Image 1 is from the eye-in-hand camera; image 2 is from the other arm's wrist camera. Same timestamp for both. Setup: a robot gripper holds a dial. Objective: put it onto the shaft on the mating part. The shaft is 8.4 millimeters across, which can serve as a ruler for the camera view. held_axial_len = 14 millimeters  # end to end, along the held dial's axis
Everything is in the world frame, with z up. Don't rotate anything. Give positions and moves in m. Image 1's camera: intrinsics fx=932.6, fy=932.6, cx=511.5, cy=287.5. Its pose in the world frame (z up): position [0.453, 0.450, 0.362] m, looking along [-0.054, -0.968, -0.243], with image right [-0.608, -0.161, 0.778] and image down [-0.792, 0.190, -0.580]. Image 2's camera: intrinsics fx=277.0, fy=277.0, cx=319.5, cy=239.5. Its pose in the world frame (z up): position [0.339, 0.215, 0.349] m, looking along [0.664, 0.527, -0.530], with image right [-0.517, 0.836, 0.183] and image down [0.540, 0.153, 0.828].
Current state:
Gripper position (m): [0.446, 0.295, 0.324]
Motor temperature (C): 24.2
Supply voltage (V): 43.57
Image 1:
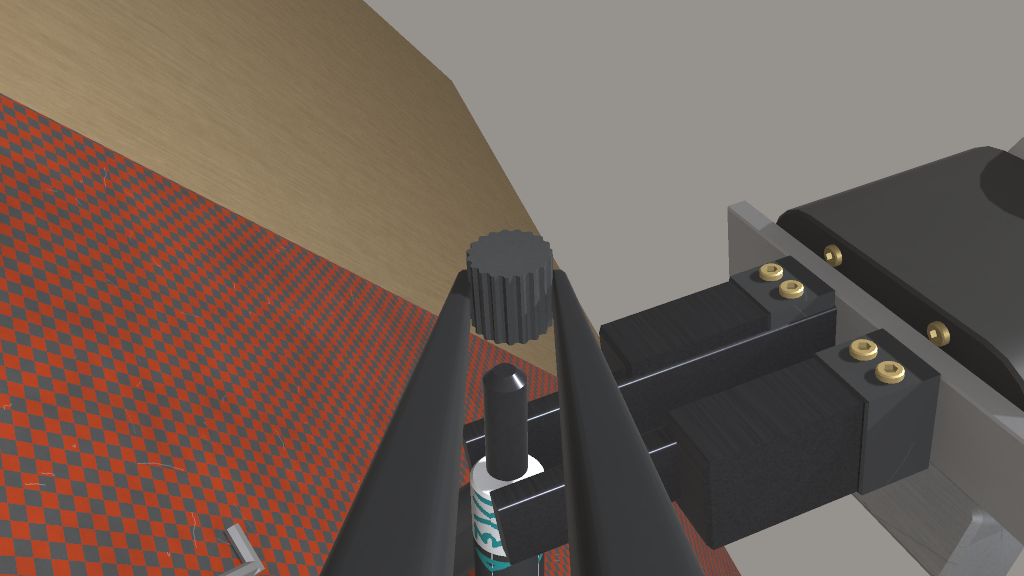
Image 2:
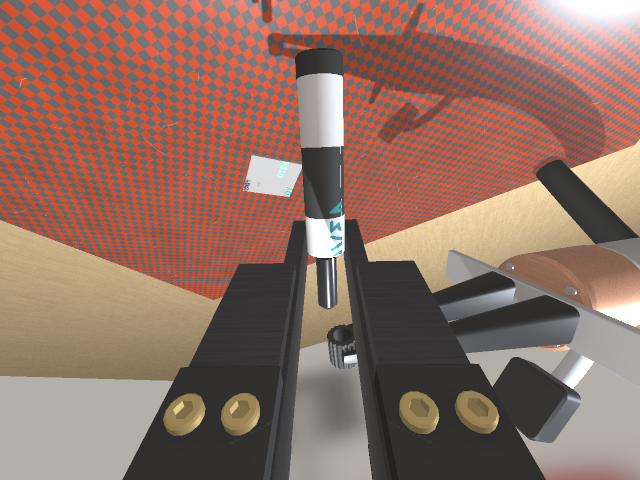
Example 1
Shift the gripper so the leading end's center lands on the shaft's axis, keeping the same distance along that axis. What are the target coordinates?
[0.449, 0.290, 0.323]
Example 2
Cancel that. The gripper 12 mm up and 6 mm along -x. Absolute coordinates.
[0.440, 0.295, 0.336]
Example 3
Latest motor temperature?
24.2 C
